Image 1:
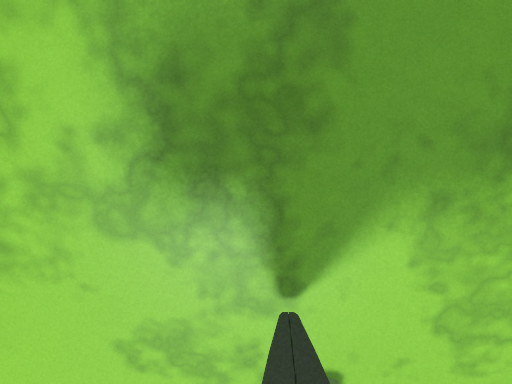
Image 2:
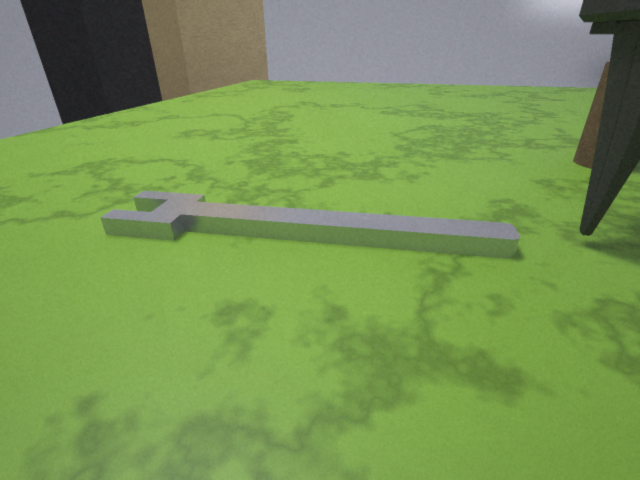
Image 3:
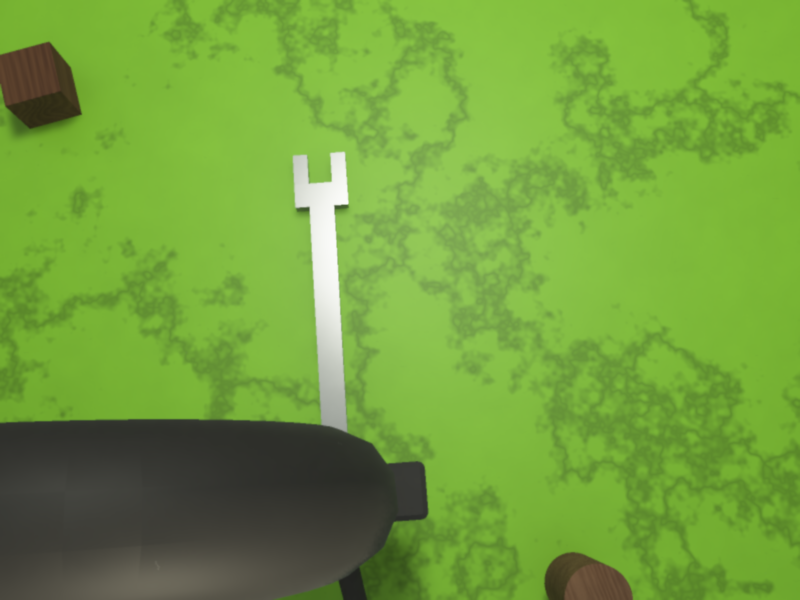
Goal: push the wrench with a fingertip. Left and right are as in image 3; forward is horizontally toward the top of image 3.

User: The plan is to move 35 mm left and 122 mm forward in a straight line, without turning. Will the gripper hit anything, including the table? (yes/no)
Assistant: yes
